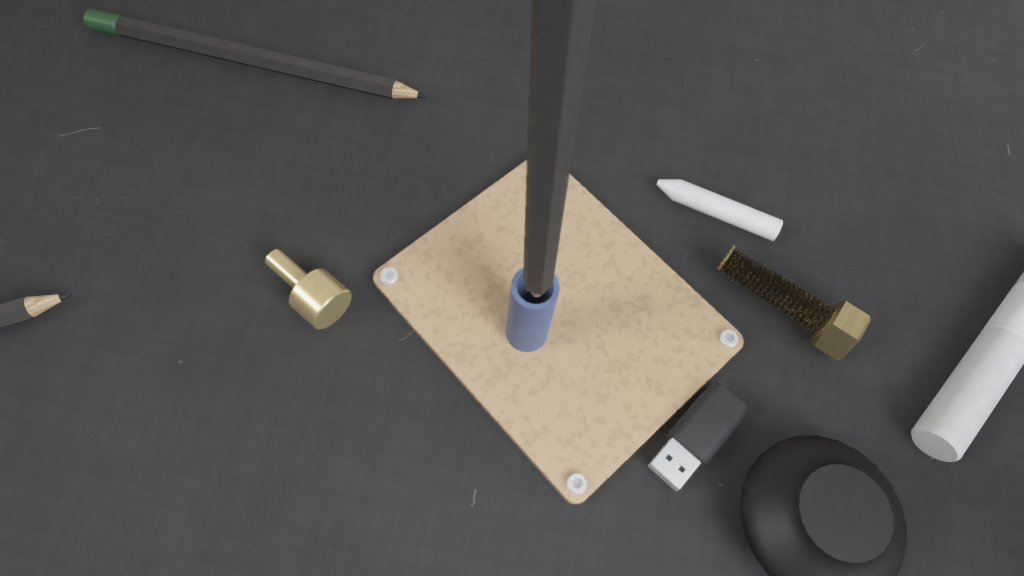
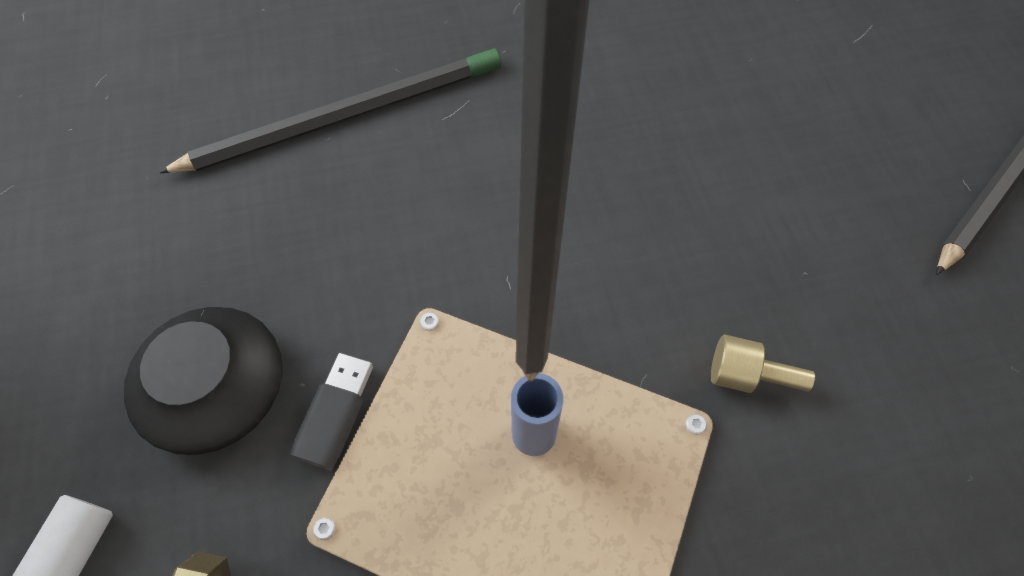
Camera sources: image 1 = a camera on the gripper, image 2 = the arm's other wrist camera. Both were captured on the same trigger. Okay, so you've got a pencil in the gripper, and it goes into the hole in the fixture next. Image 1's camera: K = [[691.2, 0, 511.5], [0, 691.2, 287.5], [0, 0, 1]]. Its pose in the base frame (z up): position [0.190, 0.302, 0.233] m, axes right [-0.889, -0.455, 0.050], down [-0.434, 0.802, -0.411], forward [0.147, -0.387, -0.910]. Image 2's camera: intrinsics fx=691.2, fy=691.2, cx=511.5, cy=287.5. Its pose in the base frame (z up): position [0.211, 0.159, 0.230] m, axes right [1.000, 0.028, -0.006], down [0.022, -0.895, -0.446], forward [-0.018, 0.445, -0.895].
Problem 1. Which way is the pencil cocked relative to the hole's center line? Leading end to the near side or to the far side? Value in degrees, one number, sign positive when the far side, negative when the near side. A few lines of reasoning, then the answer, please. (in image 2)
If it were straight, the pencil would be seen about 19° from end-on
It's seen about 24° from end-on
Its back end leans 24 - 19 = 5° to the far side, so its leading end points to the near side
Final answer: -5

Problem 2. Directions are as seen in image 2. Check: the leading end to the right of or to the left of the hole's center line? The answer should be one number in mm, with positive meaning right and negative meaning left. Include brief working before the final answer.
Leading end at (530, 381), hole at (537, 397)
Gap along the axis ≈ 2.8 mm
Pushed straight in, it lands at (530, 384)
Its miss has a component of 8.0 px left
Scale that way ≈ 3.55 px/mm
Offset = 8.0 / 3.55 = 2.3 mm
Final answer: -2.3

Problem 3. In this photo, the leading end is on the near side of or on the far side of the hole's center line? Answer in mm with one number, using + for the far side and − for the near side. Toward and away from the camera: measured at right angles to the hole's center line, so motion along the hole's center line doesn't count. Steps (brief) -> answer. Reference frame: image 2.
Image 2: leading end at (530, 381), hole at (537, 397)
Image 1: leading end at (536, 296), hole at (535, 286)
Let g be the gap along the axis, d the offset away from image 2's camera, and s the offset to the right in image 2
s ≈ -2.2 mm
In image 2 it looks 4.5 mm out along the axis: 0.3 g + 0.95 d + 0.02 s = 4.5
In image 1 it looks -2.8 mm out along the axis: 0.42 g - 0.86 d + 0.3 s = -2.8
Solving: g = 2.9 mm, d = 3.9 mm
Final answer: 3.9

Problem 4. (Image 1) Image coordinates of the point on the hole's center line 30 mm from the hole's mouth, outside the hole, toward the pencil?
(544, 239)

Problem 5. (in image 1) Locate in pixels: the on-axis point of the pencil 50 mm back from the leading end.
(542, 224)

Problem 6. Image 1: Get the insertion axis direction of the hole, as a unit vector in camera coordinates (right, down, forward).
[-0.05, 0.41, 0.91]

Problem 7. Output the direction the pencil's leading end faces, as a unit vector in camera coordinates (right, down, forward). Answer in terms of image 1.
[0.00, 0.34, 0.94]

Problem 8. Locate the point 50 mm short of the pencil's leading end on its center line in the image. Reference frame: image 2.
(537, 285)

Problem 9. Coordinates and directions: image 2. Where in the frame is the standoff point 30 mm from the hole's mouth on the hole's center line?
(540, 360)

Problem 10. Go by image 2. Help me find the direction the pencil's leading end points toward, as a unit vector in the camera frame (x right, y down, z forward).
[-0.01, 0.53, 0.85]

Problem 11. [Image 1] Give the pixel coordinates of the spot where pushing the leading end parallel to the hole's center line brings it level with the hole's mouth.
(535, 300)
